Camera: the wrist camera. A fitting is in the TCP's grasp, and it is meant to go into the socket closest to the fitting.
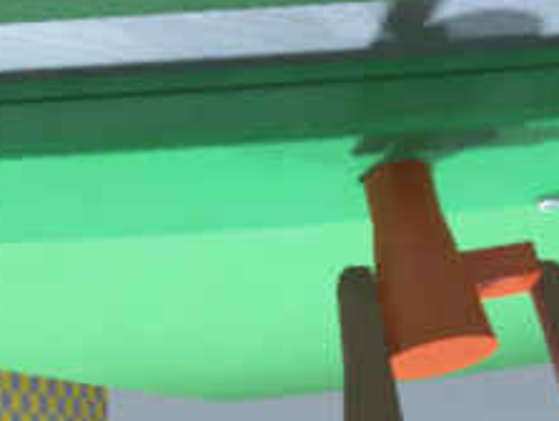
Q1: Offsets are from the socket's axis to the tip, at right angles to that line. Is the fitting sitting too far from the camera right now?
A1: No
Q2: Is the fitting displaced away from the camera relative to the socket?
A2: No
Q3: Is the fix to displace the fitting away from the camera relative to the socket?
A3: Yes
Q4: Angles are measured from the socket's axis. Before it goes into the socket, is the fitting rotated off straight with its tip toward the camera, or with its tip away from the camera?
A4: It's rotated with its tip away from the camera.
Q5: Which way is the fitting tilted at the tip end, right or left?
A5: Left
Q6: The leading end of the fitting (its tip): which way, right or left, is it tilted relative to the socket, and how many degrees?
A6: Left, 6°
